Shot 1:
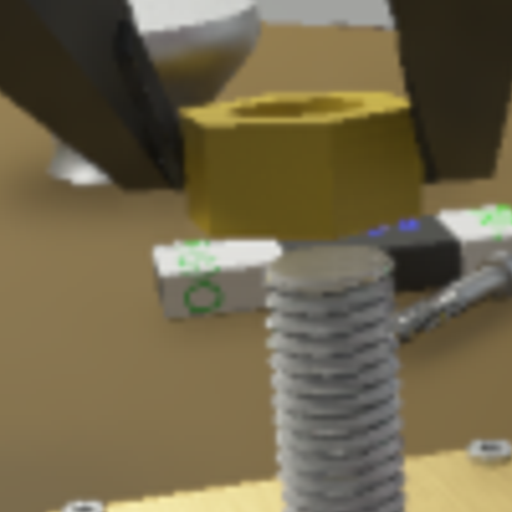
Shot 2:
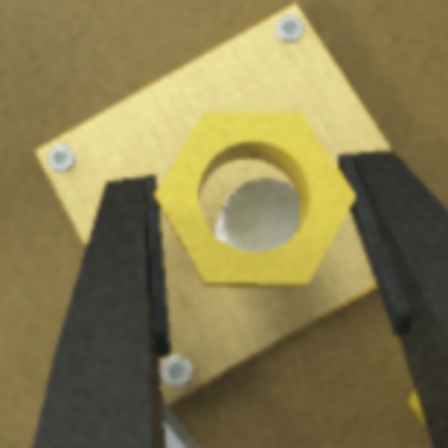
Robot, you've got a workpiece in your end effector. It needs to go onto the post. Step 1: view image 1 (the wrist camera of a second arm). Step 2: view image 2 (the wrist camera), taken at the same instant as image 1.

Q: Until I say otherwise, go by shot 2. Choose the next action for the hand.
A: Tilt the workpiece's back end 4° down in the image, pivoting on its leading end. Shift the workpiece 3.3 mm right and 2.0 mm down in the image. Then slide it straight on.
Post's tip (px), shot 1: (327, 261)
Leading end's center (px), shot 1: (302, 219)
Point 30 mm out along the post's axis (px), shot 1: (310, 13)
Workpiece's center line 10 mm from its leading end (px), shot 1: (298, 137)
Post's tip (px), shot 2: (267, 222)
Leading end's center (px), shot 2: (248, 208)
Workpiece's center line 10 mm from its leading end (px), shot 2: (252, 198)
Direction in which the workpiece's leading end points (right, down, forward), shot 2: [0.11, 0.28, 0.95]
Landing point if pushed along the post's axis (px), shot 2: (247, 210)
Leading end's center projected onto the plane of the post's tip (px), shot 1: (305, 256)

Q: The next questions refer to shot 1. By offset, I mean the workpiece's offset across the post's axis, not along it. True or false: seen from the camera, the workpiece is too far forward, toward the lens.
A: False

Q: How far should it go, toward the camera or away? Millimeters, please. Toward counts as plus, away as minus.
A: +2.8 mm
